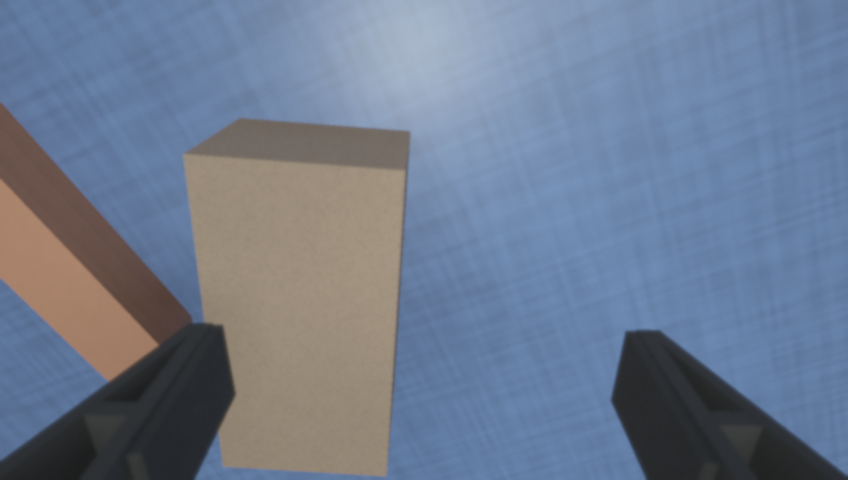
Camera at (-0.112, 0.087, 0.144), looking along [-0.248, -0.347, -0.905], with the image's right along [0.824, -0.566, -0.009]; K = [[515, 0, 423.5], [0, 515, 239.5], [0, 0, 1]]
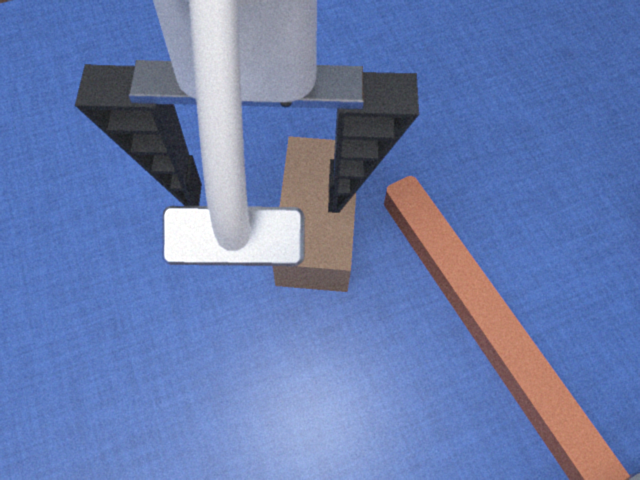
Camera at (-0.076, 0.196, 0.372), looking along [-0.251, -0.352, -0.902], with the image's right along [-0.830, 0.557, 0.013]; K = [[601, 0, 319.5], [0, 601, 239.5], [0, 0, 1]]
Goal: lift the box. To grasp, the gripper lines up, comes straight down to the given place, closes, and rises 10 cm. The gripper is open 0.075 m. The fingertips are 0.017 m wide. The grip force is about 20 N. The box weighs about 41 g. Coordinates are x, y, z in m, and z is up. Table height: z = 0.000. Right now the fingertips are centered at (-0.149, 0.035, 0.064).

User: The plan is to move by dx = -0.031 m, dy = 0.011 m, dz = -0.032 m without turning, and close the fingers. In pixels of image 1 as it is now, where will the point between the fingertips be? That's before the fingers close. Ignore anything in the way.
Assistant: (302, 310)

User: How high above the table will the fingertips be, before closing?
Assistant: 0.033 m

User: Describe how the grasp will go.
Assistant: It's held firmly, and lifts cleanly.

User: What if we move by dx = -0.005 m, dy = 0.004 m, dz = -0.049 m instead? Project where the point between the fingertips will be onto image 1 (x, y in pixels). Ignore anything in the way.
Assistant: (401, 247)

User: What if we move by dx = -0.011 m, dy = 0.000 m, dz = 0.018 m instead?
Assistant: (367, 462)

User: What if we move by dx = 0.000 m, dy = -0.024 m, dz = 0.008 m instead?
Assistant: (492, 470)

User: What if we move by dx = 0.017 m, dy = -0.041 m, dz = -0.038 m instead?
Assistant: (557, 343)

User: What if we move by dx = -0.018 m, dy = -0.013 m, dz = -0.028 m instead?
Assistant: (393, 357)

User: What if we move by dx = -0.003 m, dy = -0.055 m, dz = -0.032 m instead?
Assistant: (525, 424)

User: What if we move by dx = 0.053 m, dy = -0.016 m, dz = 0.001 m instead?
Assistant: (719, 293)
